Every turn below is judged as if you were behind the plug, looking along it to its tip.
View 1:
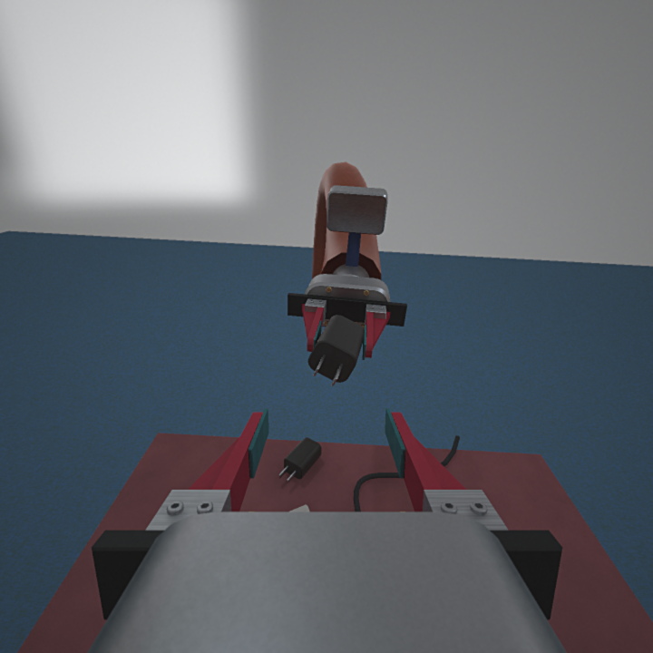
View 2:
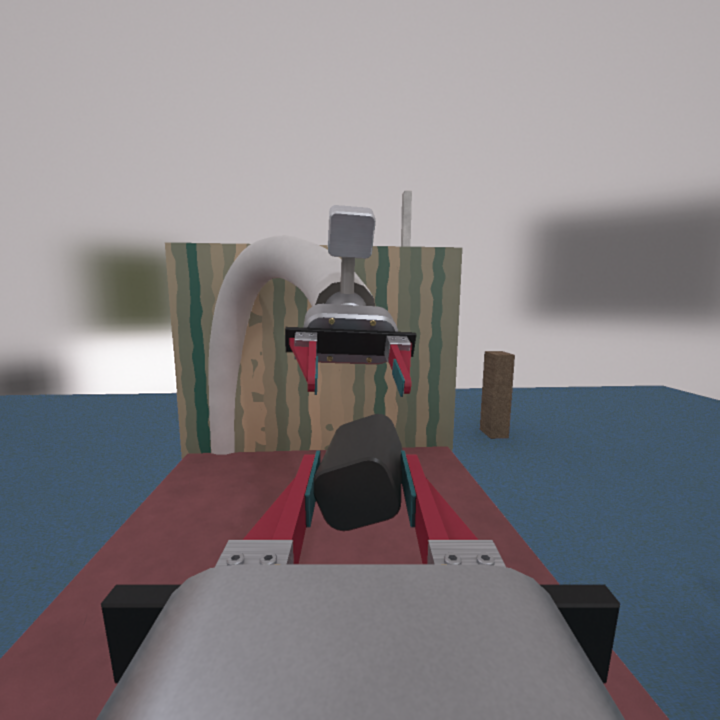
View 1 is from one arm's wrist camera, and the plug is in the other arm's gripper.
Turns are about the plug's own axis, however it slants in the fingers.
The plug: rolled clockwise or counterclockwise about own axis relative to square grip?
Counterclockwise
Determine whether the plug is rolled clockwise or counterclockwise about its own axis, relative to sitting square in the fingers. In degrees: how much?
Counterclockwise, 21.2°
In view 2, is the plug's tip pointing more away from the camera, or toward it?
Away
